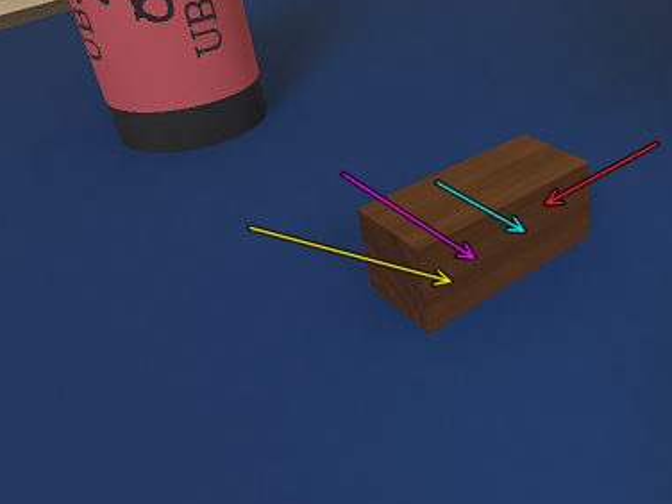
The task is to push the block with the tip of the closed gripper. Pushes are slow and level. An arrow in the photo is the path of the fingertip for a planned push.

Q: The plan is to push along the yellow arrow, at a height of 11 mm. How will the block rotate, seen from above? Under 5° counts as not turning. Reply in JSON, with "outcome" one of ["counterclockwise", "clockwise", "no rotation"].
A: {"outcome": "counterclockwise"}
